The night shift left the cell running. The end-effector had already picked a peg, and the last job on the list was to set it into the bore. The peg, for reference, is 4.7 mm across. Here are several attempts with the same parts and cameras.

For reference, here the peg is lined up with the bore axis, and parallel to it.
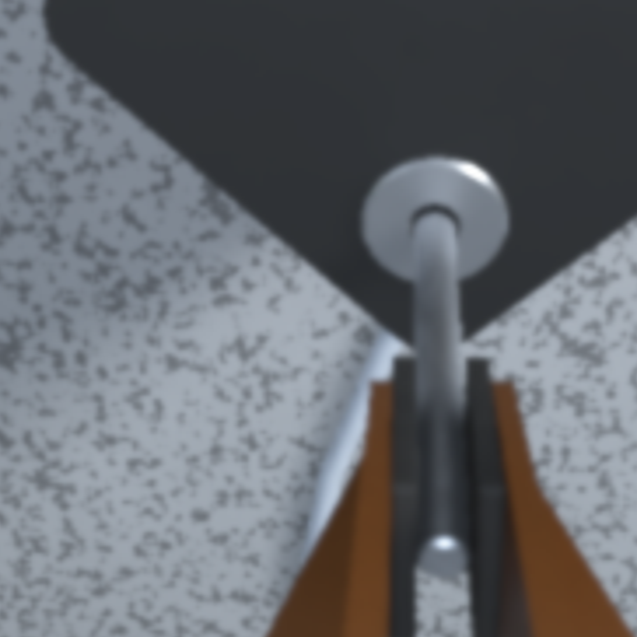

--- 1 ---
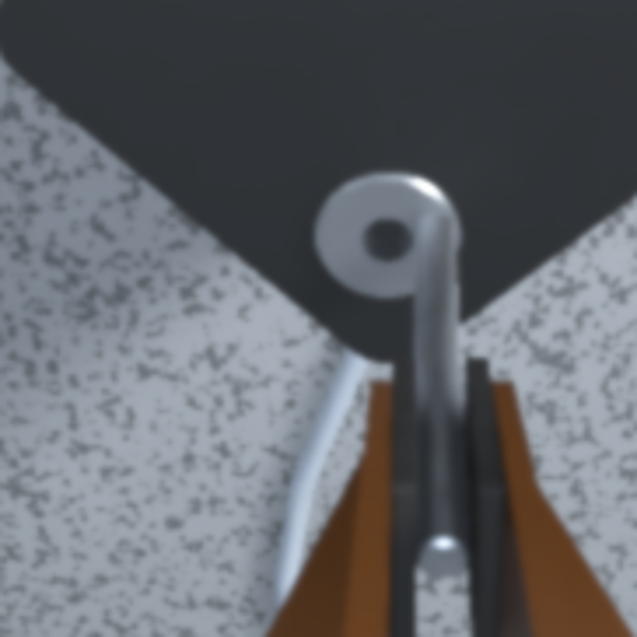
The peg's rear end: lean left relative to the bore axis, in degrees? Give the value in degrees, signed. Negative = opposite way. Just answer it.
0
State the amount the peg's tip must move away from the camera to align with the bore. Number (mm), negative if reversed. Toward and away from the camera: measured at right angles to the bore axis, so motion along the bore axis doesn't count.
+1.4
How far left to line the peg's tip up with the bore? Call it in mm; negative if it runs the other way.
+5.4
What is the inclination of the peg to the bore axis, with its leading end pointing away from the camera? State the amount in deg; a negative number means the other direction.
0
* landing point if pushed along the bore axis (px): x=434, y=229

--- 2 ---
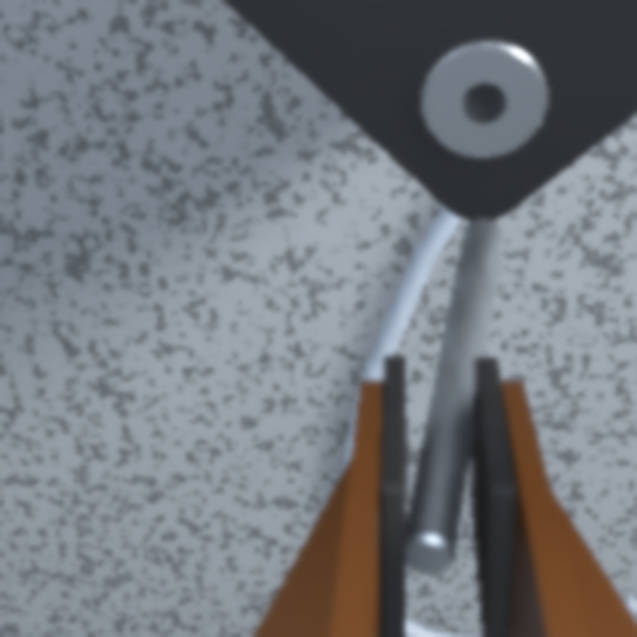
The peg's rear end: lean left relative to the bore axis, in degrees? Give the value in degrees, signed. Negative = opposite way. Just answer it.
+8
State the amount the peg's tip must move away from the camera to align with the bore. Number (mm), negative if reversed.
+0.5
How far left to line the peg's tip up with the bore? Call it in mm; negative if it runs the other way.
-1.3
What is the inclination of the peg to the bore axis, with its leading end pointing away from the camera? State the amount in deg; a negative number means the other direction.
+1
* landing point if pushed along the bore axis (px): x=473, y=100

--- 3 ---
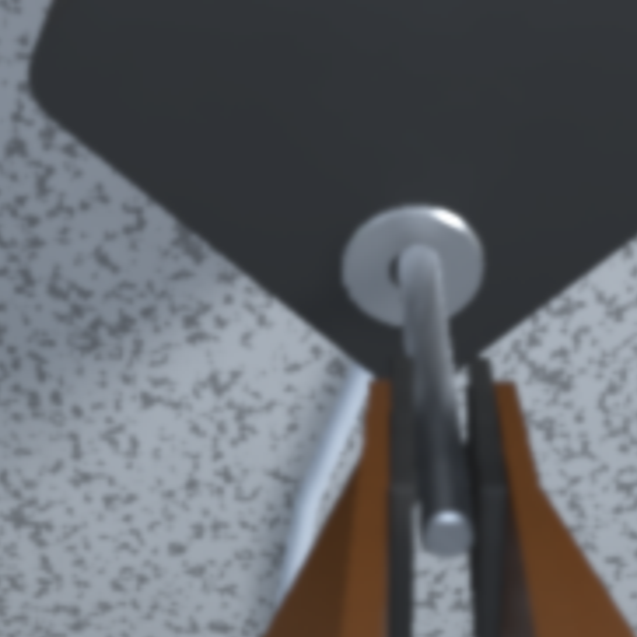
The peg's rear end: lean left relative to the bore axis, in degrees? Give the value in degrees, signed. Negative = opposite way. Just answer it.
0
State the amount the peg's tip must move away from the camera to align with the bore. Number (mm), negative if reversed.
+2.1
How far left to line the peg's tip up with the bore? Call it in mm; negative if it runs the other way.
+0.7
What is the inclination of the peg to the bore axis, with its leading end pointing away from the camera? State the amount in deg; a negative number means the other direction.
+7
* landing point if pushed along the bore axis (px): x=418, y=255
